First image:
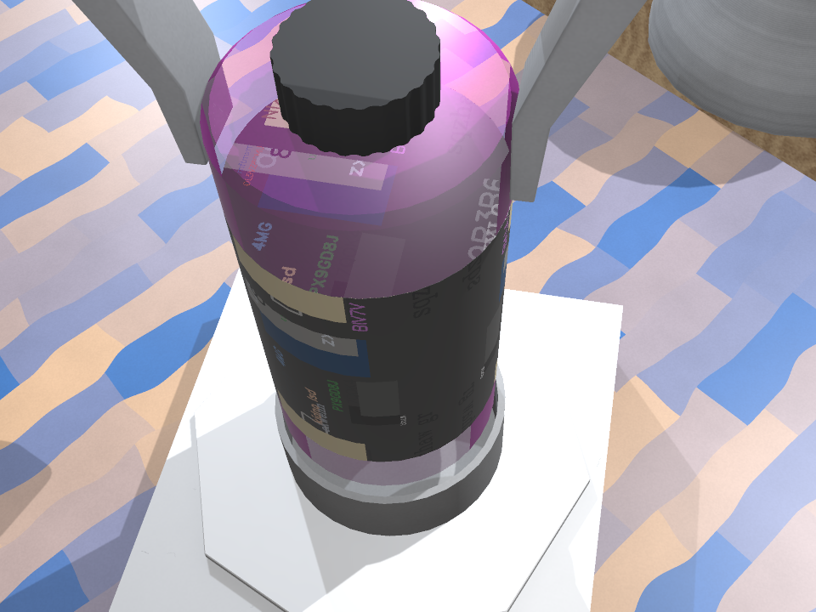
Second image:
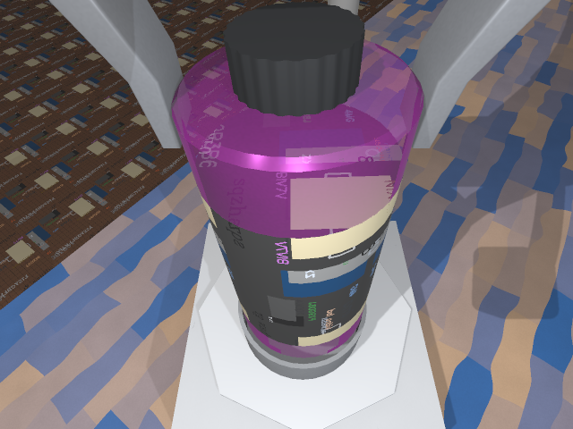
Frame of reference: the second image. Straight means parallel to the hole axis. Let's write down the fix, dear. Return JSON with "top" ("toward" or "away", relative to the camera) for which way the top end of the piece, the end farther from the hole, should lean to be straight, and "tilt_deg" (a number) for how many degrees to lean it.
{"top": "toward", "tilt_deg": 2}
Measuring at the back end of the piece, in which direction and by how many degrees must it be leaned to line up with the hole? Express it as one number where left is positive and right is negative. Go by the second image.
-2°
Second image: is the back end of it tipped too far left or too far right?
left
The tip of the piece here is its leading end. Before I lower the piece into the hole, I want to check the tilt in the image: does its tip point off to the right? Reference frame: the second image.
Yes
